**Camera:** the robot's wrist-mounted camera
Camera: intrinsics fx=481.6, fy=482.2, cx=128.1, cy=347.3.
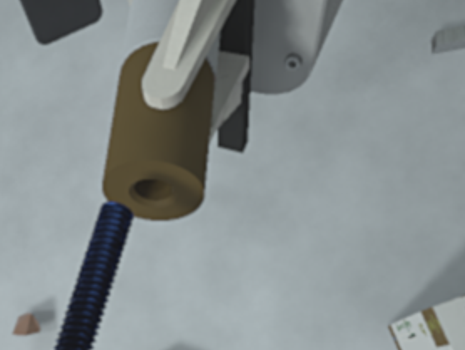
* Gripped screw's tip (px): x=117, y=211
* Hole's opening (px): x=152, y=193
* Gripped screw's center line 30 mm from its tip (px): x=77, y=336
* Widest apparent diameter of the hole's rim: 39 px
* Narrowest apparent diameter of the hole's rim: 22 px
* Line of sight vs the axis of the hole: 57 deg
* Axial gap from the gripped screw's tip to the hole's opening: 0.0113 m
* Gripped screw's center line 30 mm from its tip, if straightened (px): x=98, y=340
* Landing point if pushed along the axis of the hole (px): x=124, y=167

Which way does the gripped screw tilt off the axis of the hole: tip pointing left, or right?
Right

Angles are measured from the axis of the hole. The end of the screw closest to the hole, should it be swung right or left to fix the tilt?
It should be swung left.

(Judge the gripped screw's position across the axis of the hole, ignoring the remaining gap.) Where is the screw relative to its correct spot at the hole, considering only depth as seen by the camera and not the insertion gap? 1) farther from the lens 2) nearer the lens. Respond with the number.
2
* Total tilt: 8 deg
